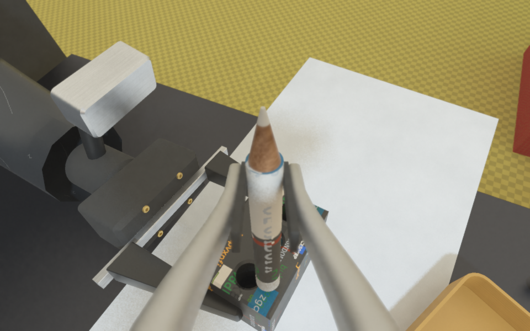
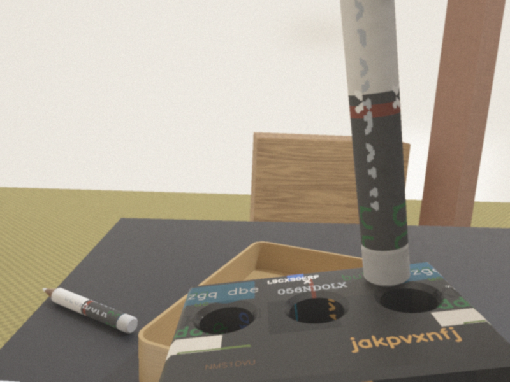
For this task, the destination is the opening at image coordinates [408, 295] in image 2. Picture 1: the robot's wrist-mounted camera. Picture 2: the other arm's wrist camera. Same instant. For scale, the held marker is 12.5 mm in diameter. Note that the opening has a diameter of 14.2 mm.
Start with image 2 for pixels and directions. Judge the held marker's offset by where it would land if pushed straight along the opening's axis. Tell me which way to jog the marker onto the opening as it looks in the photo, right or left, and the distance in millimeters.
Right, 5.2 millimeters
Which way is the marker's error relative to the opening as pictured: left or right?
Left
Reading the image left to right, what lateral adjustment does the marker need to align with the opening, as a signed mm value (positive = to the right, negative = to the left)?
+5.2 mm
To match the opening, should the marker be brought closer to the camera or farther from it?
Closer
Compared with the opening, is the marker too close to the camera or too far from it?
Too far
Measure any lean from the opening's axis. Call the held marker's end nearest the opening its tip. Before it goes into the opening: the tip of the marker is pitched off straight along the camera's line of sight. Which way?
Away from the lens
